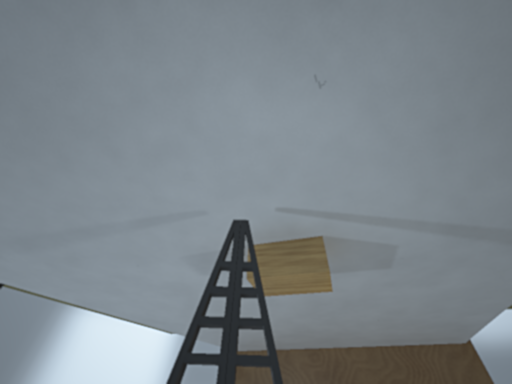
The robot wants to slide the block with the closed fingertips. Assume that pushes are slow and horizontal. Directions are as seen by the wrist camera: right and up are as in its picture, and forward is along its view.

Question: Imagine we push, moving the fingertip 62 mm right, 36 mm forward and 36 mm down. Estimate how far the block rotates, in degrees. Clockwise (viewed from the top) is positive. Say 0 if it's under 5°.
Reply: 29
